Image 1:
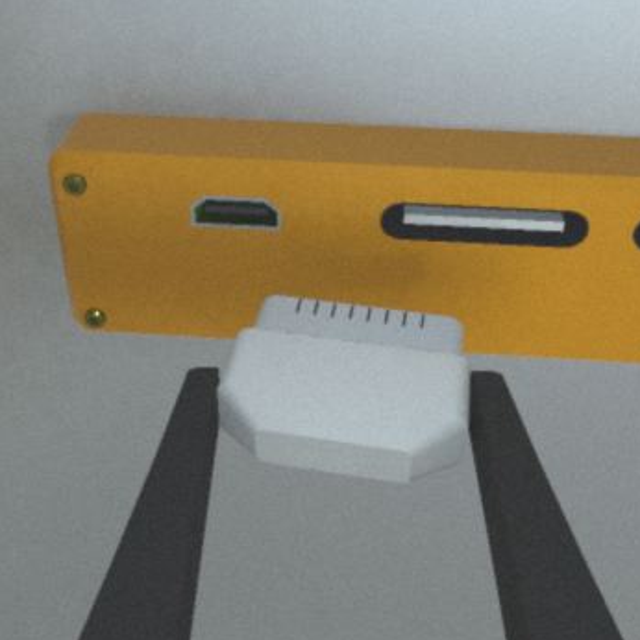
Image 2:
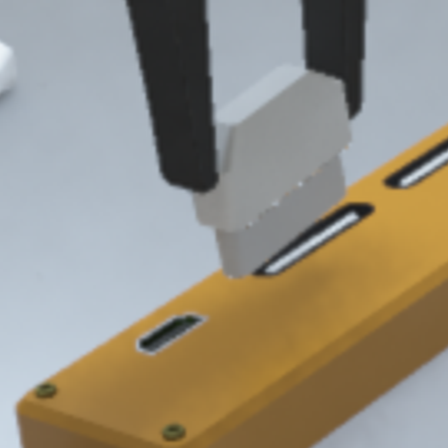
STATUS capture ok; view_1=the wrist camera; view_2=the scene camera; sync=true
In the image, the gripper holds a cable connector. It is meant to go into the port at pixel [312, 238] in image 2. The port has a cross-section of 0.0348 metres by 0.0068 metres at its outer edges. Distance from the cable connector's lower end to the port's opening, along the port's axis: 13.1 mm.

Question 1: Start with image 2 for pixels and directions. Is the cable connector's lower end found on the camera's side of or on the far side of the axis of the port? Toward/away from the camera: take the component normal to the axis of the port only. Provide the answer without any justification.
Camera's side
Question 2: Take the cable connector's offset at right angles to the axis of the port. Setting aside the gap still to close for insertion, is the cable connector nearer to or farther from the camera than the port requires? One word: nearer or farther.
nearer
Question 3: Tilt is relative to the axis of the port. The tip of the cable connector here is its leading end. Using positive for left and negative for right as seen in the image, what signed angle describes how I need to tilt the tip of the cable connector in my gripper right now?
4°
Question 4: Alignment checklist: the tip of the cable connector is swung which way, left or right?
right
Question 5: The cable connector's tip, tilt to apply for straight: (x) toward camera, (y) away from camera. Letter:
x
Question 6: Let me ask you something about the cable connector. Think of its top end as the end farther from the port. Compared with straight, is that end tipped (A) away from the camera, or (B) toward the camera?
B
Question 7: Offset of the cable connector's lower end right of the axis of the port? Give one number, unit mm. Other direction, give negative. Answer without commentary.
-4.9
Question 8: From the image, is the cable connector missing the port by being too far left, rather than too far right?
Yes
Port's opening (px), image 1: (483, 225)
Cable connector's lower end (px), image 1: (361, 319)
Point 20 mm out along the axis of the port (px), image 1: (494, 299)
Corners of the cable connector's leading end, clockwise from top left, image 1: (264, 292), (463, 317), (459, 345), (264, 320)
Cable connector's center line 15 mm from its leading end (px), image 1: (347, 382)
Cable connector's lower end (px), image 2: (286, 232)
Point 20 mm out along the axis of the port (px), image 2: (302, 146)
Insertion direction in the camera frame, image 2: [0.08, 0.90, 0.44]
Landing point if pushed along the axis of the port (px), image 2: (293, 294)
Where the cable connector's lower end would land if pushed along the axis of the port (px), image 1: (363, 271)
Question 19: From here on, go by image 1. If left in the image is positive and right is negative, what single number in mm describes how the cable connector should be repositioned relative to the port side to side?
-21.4 mm
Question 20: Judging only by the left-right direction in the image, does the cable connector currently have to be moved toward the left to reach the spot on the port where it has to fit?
No
